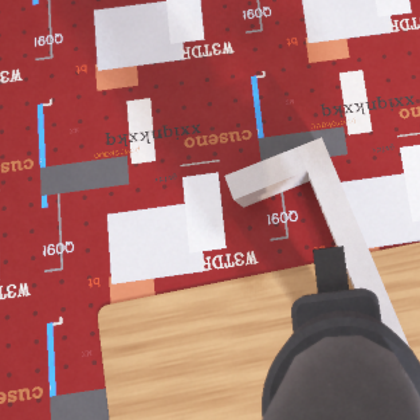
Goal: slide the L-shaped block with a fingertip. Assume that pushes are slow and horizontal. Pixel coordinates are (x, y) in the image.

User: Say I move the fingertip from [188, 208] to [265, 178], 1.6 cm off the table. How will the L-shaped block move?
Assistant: It slides, and turns clockwise by about 15° (seen from above).
